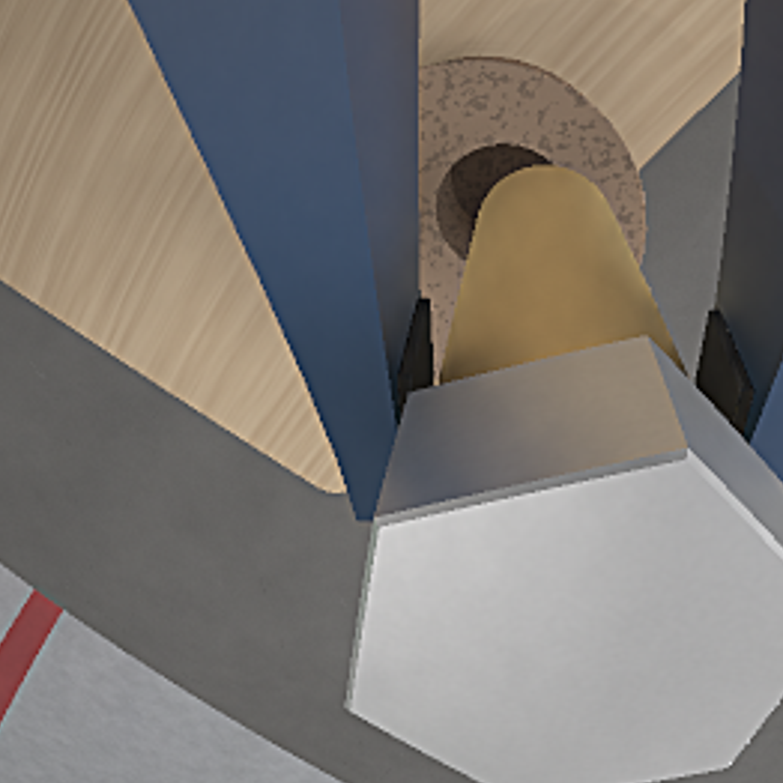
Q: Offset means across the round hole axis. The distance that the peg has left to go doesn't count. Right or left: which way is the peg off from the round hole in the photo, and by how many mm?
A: Right, 10.3 mm

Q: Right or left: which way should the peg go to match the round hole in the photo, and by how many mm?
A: Left, 10.3 mm
